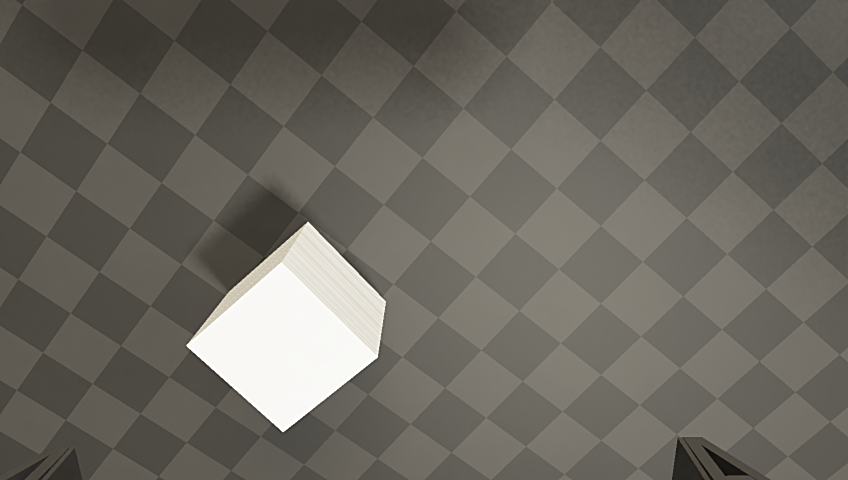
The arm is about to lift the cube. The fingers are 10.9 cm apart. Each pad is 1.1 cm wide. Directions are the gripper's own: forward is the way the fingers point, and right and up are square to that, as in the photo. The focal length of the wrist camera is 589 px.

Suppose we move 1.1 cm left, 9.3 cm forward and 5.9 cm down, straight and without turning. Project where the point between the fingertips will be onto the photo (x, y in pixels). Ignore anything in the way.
[373, 427]

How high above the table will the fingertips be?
5.8 cm

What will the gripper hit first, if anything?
Nothing
